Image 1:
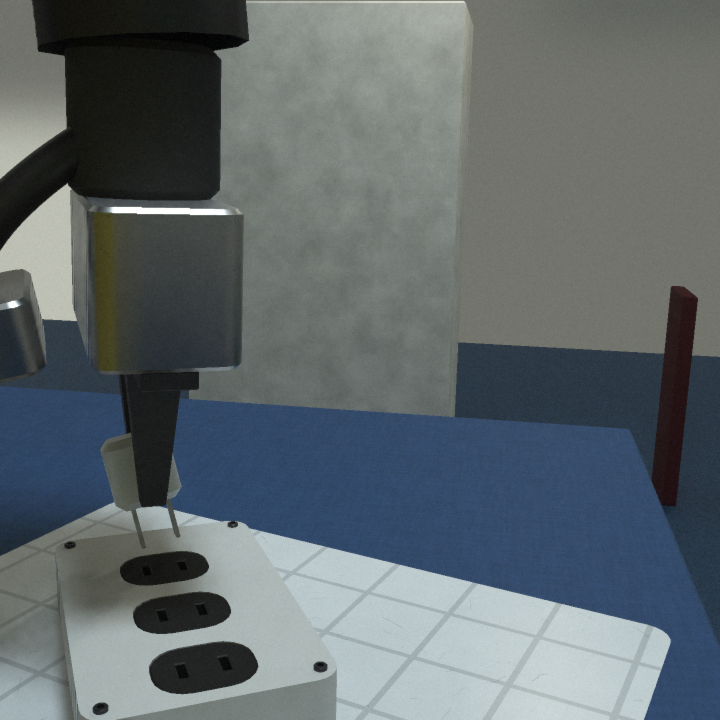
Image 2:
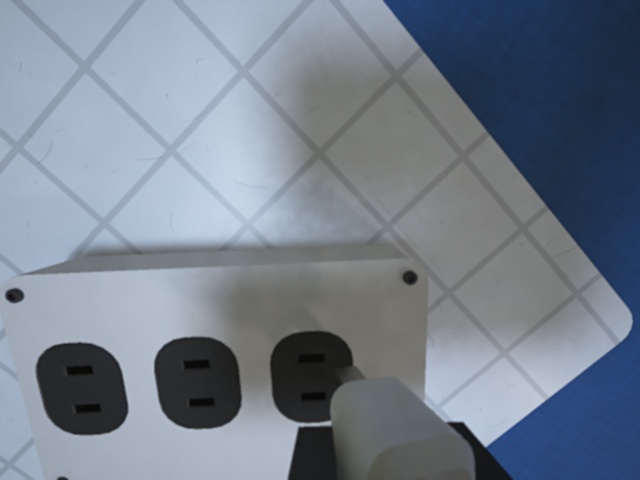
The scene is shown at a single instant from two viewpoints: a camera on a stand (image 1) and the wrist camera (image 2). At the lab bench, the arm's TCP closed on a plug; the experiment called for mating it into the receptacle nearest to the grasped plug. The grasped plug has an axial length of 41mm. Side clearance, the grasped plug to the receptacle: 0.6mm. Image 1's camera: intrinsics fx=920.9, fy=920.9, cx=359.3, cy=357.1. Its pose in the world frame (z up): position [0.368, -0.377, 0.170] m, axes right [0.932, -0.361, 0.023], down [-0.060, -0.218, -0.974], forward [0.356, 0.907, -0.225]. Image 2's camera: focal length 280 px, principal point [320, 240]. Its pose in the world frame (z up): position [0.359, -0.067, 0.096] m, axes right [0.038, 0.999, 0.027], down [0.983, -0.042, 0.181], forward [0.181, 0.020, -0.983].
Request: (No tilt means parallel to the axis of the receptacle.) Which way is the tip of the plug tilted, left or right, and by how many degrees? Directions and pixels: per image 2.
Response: Left, 12 degrees

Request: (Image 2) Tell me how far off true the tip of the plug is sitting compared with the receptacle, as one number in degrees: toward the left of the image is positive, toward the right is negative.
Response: 12°

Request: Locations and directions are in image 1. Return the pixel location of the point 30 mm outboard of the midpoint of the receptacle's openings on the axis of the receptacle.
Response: [162, 488]

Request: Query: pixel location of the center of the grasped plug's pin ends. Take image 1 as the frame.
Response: [160, 541]

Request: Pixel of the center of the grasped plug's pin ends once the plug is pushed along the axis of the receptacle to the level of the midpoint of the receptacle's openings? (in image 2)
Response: [343, 377]

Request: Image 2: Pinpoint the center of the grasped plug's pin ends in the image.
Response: [345, 392]

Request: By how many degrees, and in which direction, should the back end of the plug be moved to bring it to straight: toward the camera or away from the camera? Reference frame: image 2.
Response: 11°, away from the camera

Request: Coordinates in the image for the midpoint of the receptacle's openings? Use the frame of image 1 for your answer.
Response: [164, 567]

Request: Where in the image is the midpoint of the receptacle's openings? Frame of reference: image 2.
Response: [312, 378]

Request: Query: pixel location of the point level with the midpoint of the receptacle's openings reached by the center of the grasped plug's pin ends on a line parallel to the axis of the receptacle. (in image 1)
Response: [161, 556]

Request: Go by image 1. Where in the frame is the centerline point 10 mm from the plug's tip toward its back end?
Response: [153, 515]

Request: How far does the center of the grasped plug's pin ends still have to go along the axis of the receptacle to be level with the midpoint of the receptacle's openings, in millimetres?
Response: 6.1 mm

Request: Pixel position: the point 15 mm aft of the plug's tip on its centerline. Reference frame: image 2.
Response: [365, 425]

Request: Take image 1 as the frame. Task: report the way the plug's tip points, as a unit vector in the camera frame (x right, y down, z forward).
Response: [0.23, 0.97, 0.11]

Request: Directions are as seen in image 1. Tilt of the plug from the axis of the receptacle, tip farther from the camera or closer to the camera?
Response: closer

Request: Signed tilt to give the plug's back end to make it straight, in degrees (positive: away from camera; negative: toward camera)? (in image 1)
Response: -10°
